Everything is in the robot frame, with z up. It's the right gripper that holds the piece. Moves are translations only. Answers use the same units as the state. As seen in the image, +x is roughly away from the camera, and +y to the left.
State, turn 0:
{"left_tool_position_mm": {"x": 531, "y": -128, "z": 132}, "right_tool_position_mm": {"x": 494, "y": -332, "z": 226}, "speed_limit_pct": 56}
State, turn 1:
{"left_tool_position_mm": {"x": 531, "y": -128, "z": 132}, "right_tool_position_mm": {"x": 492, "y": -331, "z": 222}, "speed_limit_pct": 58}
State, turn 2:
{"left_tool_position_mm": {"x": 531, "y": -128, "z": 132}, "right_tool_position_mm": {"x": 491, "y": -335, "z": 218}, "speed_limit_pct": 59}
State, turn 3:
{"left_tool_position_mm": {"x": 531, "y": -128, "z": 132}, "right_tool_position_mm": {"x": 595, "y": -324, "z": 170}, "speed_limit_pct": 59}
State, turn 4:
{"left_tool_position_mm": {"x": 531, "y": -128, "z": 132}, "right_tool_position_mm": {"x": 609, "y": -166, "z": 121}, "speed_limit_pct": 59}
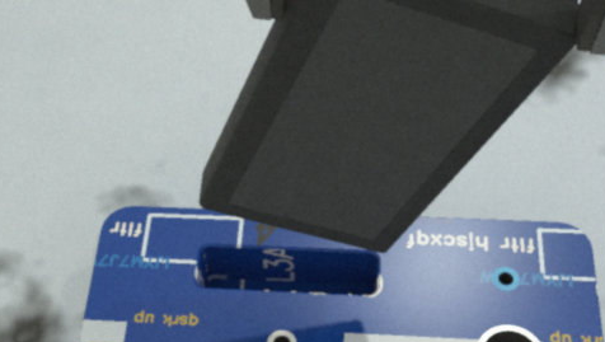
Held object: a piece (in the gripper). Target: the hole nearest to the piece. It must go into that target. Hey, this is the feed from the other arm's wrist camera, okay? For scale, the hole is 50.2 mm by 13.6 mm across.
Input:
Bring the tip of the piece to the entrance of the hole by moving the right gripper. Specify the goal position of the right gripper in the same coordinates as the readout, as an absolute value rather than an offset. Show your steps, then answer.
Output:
Now at {"x": 609, "y": -166, "z": 121}
Move by {"x": 5, "y": 2, "z": -34}
x: 609 + 5 = 614
y: -166 + 2 = -164
z: 121 - 34 = 87
=> {"x": 614, "y": -164, "z": 87}

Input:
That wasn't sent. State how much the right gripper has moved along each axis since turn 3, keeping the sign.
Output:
{"x": 14, "y": 158, "z": -49}

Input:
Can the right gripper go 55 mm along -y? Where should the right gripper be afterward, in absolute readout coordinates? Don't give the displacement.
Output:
{"x": 609, "y": -221, "z": 121}
